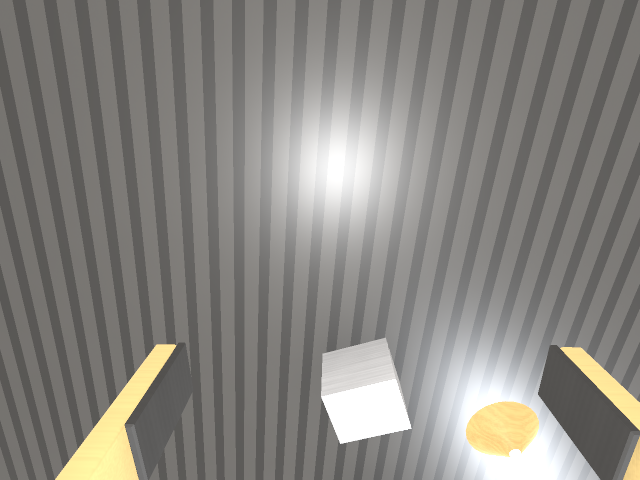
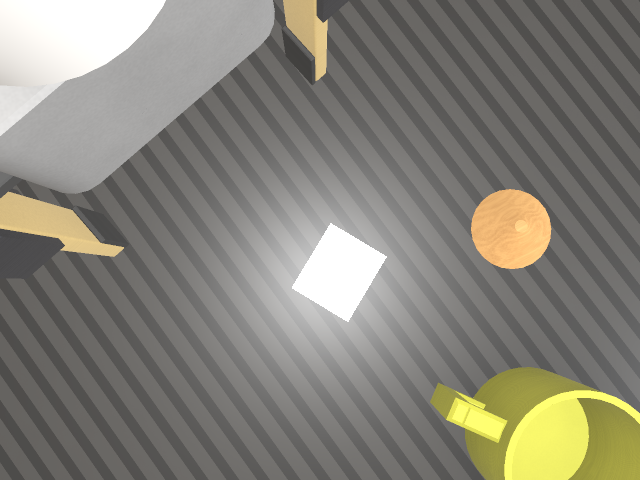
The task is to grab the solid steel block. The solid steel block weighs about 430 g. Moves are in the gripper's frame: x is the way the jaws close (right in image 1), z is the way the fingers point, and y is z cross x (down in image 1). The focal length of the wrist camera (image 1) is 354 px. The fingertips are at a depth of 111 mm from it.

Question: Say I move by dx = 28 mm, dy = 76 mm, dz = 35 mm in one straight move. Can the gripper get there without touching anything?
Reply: Yes.

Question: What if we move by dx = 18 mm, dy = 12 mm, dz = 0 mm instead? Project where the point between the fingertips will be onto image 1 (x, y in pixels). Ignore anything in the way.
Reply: [418, 398]

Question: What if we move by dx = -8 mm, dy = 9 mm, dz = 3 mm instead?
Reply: [337, 382]

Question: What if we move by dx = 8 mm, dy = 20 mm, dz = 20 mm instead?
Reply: [379, 376]

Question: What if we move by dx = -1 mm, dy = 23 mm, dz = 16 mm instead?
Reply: [355, 390]

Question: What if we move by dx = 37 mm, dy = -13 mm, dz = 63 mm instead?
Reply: [432, 253]
